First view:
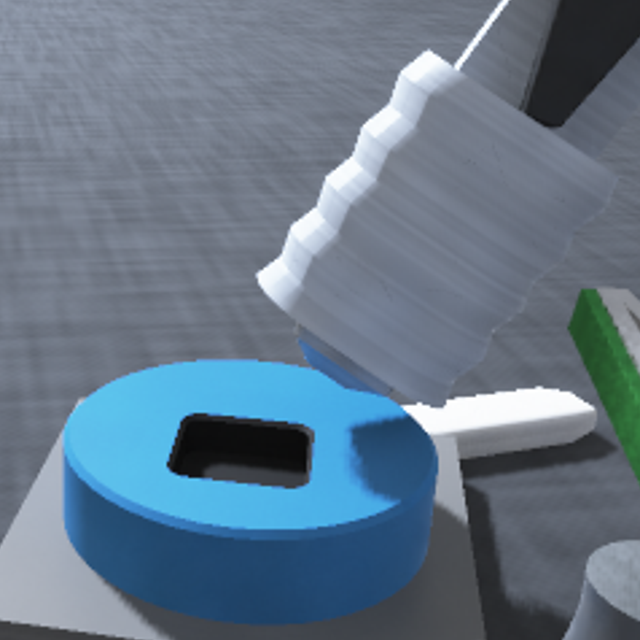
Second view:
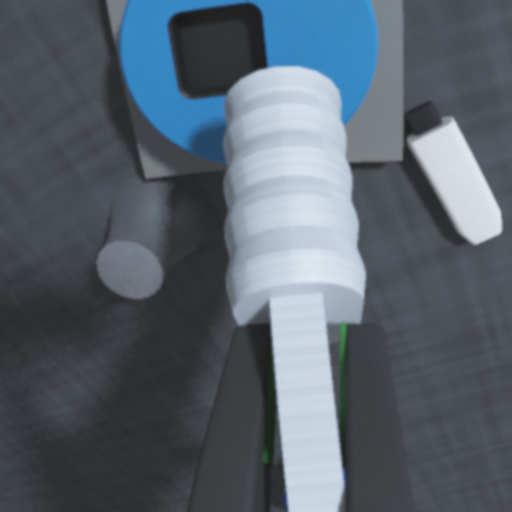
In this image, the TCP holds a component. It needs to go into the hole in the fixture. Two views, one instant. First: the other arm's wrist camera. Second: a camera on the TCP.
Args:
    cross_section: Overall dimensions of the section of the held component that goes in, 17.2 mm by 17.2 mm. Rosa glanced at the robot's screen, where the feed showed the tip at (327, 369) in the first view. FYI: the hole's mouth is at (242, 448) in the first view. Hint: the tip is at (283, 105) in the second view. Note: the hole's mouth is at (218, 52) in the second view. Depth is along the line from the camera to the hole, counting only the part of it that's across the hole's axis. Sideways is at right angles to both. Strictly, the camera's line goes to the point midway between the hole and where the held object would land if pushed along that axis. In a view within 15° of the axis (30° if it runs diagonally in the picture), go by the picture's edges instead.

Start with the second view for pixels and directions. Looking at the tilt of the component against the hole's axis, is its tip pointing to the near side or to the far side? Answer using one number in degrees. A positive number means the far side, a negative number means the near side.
-22

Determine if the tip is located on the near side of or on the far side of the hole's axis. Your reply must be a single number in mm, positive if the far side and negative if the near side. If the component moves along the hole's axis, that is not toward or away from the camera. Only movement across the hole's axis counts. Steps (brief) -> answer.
The second view: tip at (283, 105), hole at (218, 52)
The first view: tip at (327, 369), hole at (242, 448)
Let g be the gap along the axis, d the offset away from the second view's camera, and s the offset to the right in the second view
s ≈ 18.3 mm
In the second view it looks -1.3 mm out along the axis: 0.3 g + 0.92 d - 0.23 s = -1.3
In the first view it looks 13.4 mm out along the axis: 0.88 g - 0.31 d + 0.35 s = 13.4
Solving: g = 8.1 mm, d = 0.5 mm
So: +0.5

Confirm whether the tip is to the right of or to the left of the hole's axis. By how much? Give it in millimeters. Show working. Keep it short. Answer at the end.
Tip at (283, 105), hole at (218, 52)
Gap along the axis ≈ 8.2 mm
Pushed straight in, it lands at (287, 94)
Its miss has a component of 81.3 px right
Scale that way ≈ 4.44 px/mm
Offset = 81.3 / 4.44 = 18.3 mm
So: 18.3 mm right

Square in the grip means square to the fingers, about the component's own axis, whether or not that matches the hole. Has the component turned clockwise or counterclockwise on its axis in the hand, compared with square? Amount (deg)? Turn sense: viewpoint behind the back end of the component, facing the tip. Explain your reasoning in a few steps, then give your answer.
Across its tip, its midline runs from (265, 107) to (300, 104)
Square in the fingers, that would run from (265, 107) to (300, 103)
So it's rolled about 2° clockwise
So: 2° clockwise

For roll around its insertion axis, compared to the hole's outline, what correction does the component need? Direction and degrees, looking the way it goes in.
Counterclockwise 2°

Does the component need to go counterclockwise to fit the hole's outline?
Yes

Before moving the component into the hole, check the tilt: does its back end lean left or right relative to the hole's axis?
right

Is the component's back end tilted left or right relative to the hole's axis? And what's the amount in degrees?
23° right

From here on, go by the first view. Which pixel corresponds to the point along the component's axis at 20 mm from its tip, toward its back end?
(404, 268)

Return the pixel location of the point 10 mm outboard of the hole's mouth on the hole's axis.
(246, 389)

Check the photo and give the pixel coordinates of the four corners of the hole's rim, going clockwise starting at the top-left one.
(188, 413), (310, 426), (304, 487), (169, 472)

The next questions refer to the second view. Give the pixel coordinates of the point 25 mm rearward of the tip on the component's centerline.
(290, 204)

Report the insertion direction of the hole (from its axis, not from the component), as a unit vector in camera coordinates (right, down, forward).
[0.00, -0.70, 0.71]

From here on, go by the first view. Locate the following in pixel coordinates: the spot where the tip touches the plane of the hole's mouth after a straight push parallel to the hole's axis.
(323, 415)
